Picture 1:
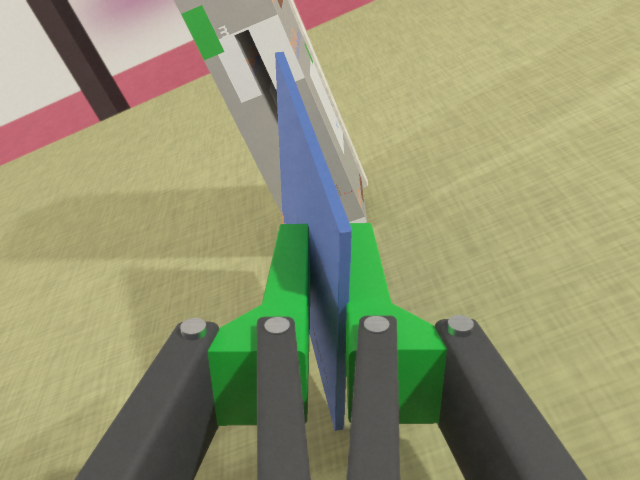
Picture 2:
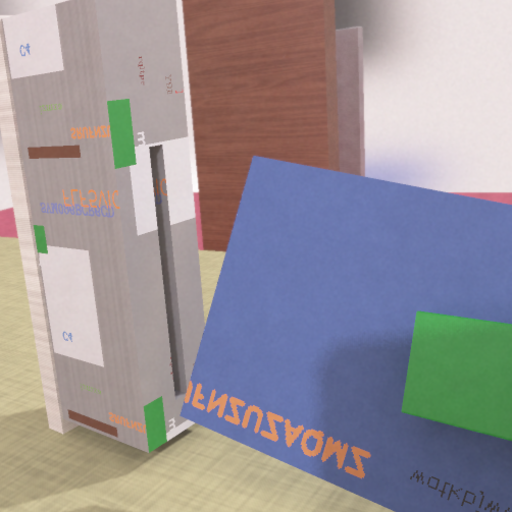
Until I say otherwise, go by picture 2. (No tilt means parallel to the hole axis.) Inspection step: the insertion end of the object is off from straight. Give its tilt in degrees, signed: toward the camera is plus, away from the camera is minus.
12°

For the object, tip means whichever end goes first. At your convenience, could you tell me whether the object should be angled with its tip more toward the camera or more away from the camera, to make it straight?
Away

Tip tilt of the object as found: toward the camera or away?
As found, the tip is tilted 12° toward the camera.

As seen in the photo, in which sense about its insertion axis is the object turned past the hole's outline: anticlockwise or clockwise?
clockwise

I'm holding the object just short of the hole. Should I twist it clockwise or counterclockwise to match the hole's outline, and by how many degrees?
Counterclockwise, 21 degrees.

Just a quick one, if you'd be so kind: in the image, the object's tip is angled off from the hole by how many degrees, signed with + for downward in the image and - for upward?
-8°

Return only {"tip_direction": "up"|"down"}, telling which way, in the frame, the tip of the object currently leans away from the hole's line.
{"tip_direction": "up"}

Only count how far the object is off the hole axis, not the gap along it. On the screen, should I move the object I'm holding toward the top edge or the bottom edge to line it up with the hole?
top

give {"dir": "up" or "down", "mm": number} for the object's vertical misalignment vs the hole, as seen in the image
{"dir": "down", "mm": 0.8}

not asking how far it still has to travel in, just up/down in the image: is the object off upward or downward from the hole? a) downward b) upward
a
